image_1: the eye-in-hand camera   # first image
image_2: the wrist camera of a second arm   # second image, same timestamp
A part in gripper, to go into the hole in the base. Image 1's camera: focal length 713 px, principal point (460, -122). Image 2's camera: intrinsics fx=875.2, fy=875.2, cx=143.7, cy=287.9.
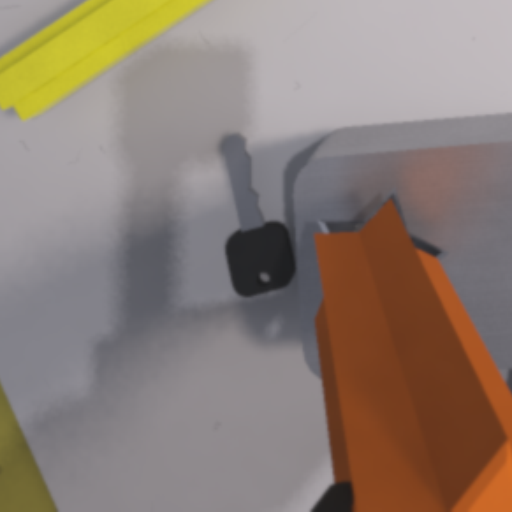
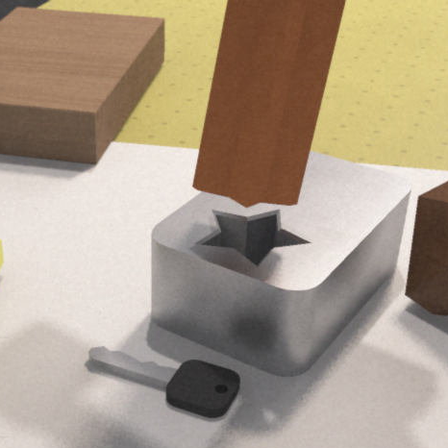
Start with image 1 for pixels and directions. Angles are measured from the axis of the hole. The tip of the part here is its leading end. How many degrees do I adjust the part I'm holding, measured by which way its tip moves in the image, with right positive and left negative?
15°
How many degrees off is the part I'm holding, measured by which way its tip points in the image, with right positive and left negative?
-15°
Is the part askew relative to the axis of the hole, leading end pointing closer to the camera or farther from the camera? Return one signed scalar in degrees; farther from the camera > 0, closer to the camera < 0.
5
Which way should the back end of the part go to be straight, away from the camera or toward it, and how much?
Away from the camera, 5 degrees.
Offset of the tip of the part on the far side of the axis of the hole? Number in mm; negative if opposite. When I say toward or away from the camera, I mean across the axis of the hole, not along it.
-3
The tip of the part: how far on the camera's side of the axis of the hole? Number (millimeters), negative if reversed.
3
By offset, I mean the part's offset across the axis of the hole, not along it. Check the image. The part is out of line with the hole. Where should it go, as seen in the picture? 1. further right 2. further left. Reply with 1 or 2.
1
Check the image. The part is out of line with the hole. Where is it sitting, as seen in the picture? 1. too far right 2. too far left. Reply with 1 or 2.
2
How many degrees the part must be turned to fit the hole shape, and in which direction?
3° counterclockwise
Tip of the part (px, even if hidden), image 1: (370, 266)
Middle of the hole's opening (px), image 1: (378, 259)
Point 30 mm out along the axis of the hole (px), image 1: (361, 317)
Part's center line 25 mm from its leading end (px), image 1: (385, 315)
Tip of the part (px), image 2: (242, 194)
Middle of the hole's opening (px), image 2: (250, 233)
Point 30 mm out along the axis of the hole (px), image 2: (257, 146)
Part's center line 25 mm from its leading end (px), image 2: (259, 113)
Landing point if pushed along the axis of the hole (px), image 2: (240, 230)
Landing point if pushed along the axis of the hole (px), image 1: (376, 244)
